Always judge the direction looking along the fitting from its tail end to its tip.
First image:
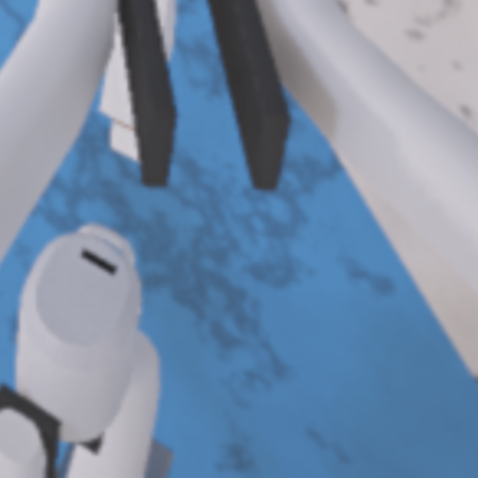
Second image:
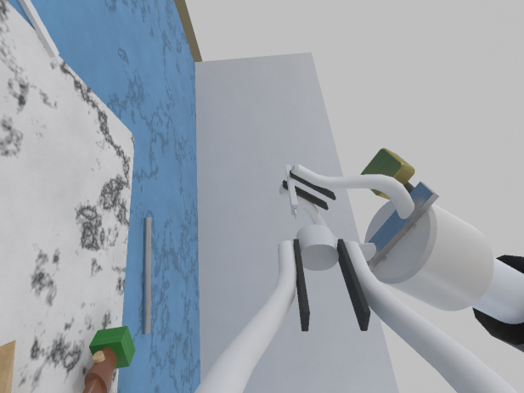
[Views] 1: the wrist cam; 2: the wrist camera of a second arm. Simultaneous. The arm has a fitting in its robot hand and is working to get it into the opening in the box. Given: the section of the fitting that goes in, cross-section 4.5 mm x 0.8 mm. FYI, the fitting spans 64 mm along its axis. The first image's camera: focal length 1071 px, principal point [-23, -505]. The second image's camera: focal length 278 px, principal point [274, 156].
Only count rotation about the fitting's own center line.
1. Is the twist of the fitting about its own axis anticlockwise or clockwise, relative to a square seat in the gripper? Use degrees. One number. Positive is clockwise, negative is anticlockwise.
31
